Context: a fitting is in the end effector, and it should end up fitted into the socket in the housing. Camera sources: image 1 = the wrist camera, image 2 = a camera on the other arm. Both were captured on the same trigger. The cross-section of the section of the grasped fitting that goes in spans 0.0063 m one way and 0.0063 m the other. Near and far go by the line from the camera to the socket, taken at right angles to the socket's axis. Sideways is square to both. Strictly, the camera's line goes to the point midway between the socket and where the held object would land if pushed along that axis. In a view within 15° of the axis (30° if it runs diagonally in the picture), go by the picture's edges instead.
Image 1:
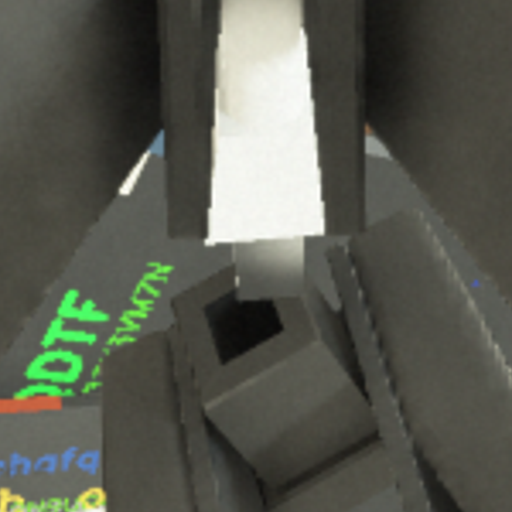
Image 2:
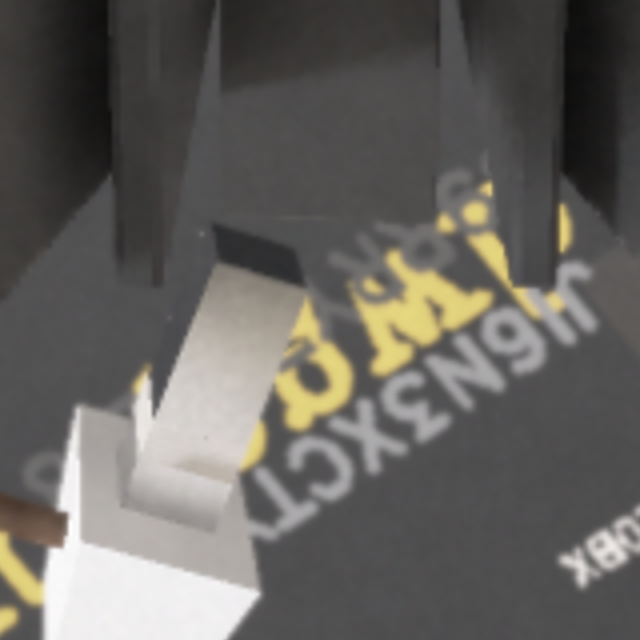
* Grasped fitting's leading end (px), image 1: (268, 270)
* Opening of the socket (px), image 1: (242, 318)
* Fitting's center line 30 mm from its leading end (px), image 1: (261, 59)
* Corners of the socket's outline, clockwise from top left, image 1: (202, 307), (262, 273), (284, 330), (221, 366)
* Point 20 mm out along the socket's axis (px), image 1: (156, 209)
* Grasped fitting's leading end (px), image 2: (258, 254)
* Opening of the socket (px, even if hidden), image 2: (334, 182)
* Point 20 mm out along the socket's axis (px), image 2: (331, 482)
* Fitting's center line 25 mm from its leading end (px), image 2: (116, 610)
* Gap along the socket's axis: 5 mm
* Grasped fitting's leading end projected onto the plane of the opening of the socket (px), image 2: (258, 181)
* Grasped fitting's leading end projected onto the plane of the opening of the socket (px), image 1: (286, 295)
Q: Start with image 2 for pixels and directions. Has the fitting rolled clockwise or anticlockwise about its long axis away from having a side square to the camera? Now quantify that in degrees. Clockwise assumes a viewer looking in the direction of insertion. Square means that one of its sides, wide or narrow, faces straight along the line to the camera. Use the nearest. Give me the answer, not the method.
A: Clockwise, 15.2 deg
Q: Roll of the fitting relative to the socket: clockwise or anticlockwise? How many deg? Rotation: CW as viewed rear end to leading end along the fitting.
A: Clockwise, 13.6 deg
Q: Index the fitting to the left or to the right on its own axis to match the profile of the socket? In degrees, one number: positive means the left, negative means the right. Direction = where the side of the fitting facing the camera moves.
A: 13.6
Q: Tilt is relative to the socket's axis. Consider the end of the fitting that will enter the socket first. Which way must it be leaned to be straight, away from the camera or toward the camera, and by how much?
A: Toward the camera, 2.6°
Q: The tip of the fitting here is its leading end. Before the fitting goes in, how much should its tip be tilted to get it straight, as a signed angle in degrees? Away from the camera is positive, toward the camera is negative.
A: -2.6°
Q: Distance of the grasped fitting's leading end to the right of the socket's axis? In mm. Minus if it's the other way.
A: -5
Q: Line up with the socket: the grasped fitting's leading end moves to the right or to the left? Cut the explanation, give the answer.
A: Right
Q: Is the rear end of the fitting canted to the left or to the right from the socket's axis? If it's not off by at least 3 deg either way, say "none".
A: Left
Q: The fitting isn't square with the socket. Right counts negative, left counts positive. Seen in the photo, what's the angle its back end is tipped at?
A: 21.1°
